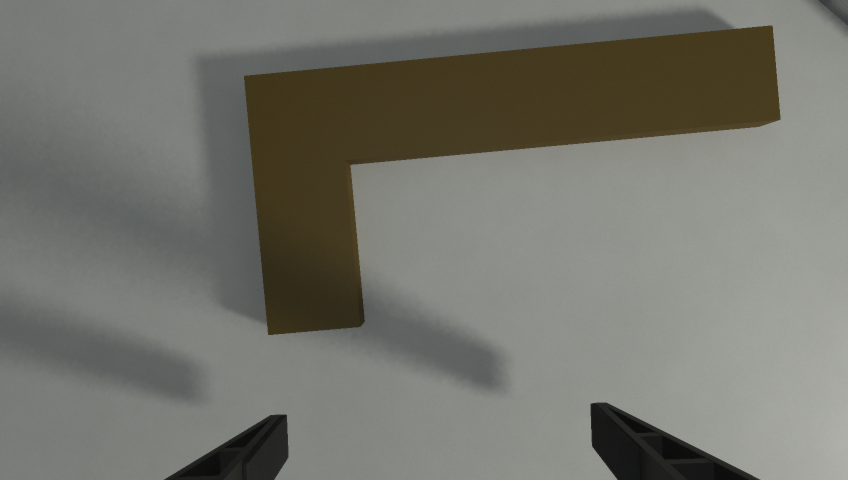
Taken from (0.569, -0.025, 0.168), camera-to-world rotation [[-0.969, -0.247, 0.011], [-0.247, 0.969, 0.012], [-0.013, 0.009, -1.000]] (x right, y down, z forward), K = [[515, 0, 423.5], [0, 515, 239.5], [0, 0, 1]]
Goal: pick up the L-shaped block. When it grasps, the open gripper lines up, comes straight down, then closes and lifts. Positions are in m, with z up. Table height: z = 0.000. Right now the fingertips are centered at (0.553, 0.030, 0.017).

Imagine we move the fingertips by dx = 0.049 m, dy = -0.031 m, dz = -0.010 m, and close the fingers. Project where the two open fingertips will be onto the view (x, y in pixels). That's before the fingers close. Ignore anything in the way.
(168, 289) and (451, 277)

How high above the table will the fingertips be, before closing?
0.007 m

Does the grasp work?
Yes.
